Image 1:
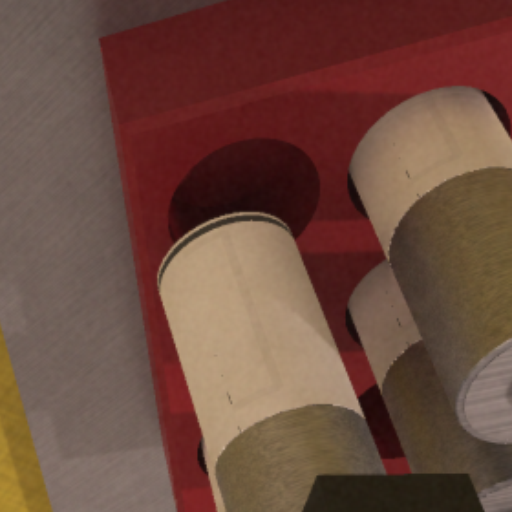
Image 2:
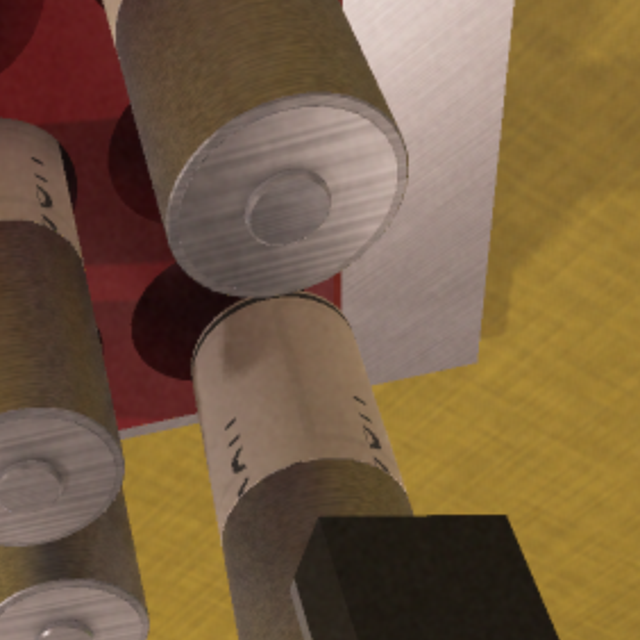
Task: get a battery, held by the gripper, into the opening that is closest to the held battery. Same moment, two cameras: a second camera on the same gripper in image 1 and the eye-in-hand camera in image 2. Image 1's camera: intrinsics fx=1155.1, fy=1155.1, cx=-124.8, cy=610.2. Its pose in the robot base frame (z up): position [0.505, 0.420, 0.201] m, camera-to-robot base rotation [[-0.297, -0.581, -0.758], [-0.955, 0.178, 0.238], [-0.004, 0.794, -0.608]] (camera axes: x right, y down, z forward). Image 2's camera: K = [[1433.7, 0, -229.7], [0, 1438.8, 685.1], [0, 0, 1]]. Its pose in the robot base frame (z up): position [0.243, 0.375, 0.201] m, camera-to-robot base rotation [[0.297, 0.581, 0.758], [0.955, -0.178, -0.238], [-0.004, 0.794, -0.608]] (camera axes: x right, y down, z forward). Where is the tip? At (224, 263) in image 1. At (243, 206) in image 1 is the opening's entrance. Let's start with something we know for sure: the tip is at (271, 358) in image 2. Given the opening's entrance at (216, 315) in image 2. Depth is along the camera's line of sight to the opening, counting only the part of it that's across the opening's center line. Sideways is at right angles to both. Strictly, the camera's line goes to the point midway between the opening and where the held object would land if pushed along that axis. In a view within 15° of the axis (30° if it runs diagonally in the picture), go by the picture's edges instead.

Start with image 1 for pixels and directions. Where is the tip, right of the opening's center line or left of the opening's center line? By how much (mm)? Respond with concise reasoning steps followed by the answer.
Tip at (224, 263), opening at (243, 206)
Gap along the axis ≈ 11.9 mm
Pushed straight in, it lands at (211, 219)
Its miss has a component of 34.1 px left
Scale that way ≈ 6.68 px/mm
Offset = 34.1 / 6.68 = 5.1 mm
Answer: 5.1 mm left
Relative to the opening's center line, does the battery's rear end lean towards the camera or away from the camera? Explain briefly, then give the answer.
If it were straight, the battery would be seen about 39° from end-on
It's seen about 48° from end-on
Its rear end leans 48 - 39 = 9° away from the camera, so its tip points towards the camera
Answer: away
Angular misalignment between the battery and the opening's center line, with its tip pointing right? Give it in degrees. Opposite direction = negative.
-2
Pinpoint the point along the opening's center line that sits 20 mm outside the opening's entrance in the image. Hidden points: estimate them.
(268, 284)
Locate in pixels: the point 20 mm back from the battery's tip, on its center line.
(258, 360)
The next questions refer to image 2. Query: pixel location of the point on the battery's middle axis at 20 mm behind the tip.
(293, 445)
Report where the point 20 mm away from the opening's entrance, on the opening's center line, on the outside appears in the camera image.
(244, 412)
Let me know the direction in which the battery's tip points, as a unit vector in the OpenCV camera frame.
[0.11, -0.70, 0.70]
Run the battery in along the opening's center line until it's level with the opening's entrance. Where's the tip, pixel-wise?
(253, 302)
